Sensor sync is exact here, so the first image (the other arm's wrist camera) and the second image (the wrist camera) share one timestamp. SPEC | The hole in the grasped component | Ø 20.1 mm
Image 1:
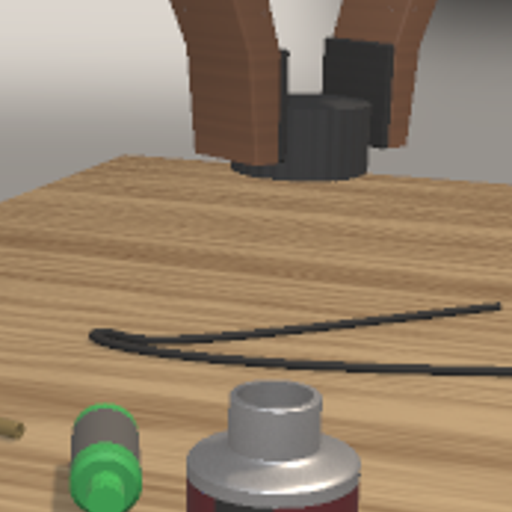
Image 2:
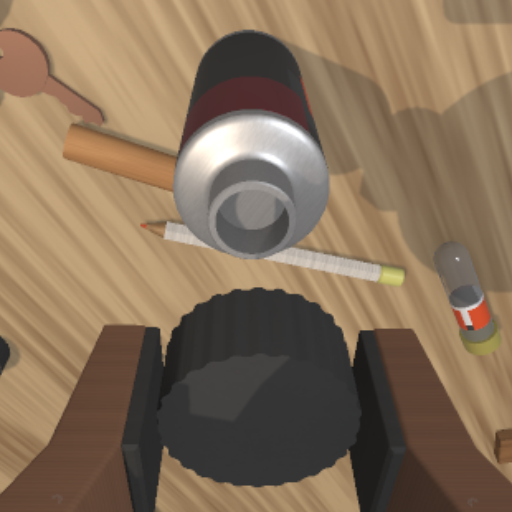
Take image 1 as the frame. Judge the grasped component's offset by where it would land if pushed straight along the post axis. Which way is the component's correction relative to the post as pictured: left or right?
Left
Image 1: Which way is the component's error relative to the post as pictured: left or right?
Right
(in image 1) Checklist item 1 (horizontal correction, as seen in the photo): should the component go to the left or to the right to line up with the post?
Left
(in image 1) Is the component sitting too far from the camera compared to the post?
No
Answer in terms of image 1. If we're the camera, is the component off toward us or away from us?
toward us
